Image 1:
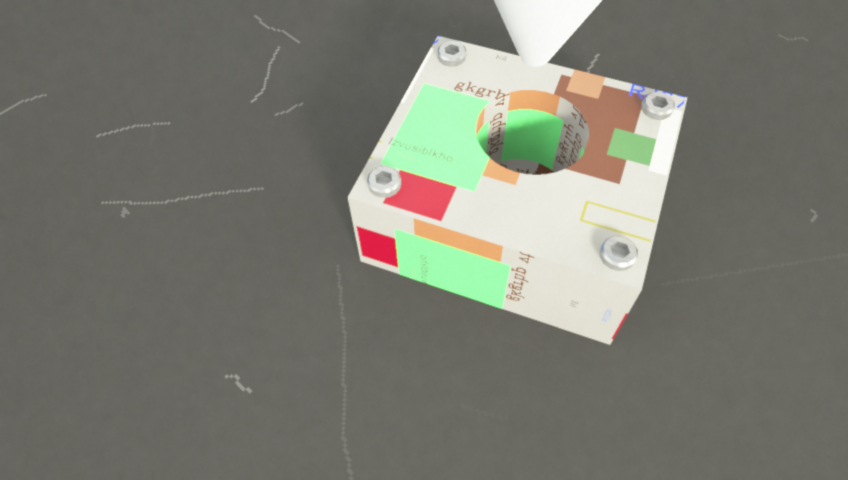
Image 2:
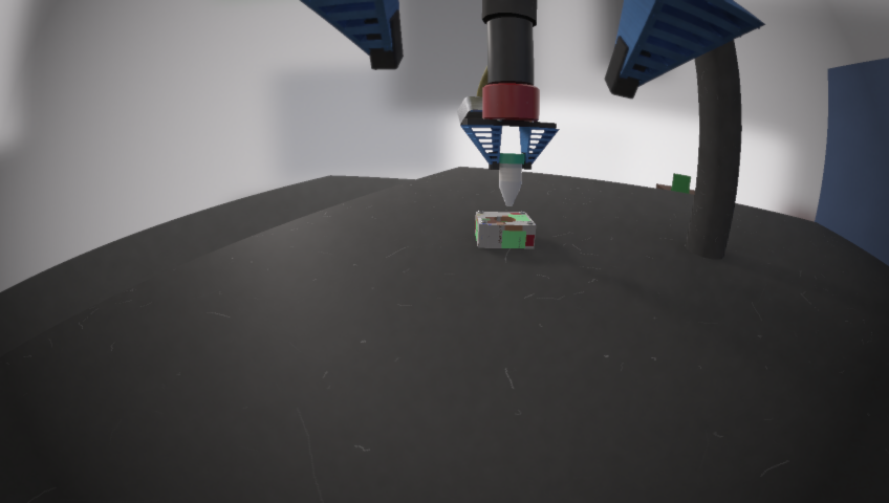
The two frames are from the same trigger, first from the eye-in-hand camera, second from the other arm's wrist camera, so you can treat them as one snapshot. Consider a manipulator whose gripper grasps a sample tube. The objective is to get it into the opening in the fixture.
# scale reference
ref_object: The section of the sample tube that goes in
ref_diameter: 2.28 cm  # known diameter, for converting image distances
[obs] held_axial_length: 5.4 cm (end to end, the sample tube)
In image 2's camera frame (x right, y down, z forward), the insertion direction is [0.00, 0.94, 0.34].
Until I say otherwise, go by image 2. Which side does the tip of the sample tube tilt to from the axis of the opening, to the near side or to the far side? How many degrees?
2.8° to the near side
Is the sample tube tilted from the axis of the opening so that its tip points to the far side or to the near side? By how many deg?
2.8° to the near side
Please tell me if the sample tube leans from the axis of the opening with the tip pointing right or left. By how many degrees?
0.7° right
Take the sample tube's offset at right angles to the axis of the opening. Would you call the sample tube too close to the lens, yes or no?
Yes
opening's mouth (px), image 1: (532, 130)
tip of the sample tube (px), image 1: (534, 55)
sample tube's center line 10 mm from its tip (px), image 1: (541, 14)
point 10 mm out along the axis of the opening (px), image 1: (538, 95)
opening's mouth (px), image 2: (504, 219)
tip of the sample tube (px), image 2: (509, 206)
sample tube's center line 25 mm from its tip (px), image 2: (510, 181)
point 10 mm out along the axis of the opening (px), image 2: (505, 209)
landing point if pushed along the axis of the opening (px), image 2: (508, 220)
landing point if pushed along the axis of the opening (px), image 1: (525, 111)
